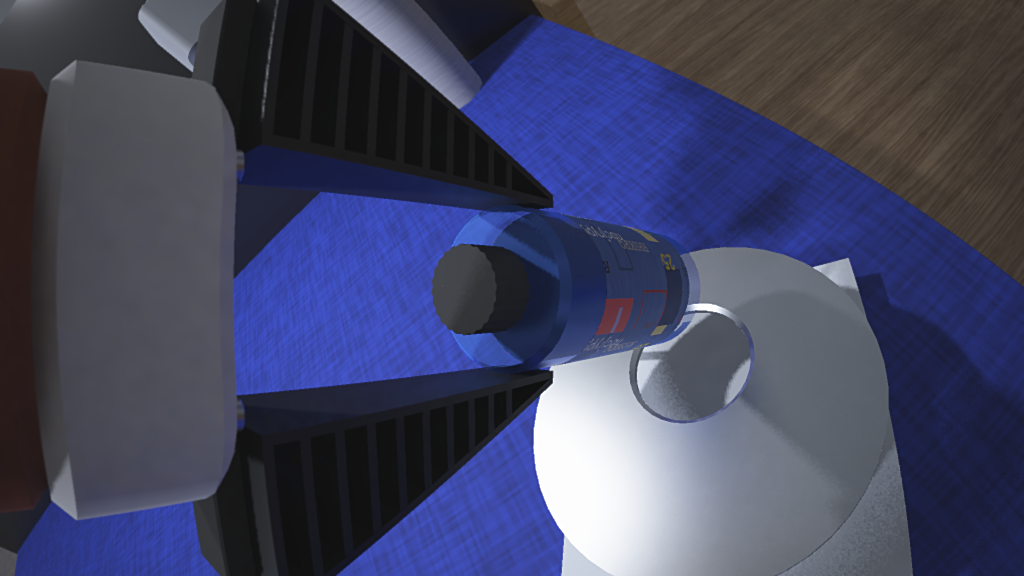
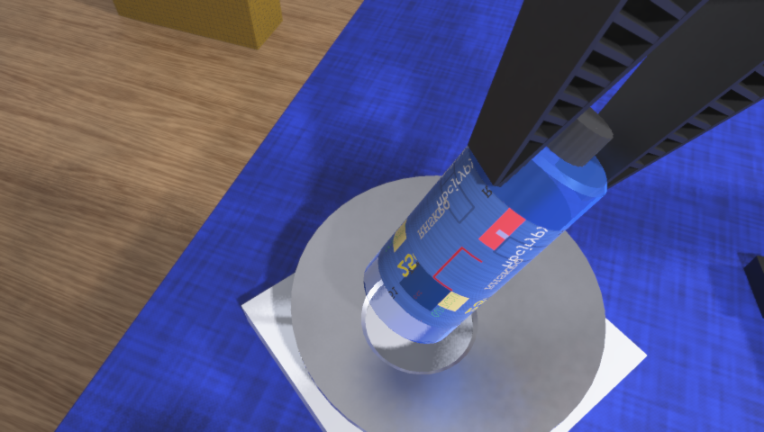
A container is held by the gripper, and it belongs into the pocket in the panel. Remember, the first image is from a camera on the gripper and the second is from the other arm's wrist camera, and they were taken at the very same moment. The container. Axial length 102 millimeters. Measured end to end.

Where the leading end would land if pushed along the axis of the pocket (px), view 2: [403, 339]
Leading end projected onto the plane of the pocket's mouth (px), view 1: [679, 335]
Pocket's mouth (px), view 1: [690, 360]
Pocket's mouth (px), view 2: [419, 317]
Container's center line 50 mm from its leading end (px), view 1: [581, 289]
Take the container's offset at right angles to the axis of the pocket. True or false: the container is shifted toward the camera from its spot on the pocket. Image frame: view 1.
False
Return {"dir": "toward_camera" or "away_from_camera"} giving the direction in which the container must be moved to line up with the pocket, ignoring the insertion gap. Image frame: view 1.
{"dir": "toward_camera"}
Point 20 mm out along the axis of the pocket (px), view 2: [422, 297]
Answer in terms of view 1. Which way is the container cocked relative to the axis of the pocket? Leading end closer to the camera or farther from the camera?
Farther
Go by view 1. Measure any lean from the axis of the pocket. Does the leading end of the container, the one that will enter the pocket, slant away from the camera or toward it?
away
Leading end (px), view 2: [406, 299]
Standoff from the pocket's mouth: 39.1 mm
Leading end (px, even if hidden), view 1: [650, 288]
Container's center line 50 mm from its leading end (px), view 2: [480, 223]
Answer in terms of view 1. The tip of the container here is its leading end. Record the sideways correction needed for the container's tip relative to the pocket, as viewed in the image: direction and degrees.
Left, 21°
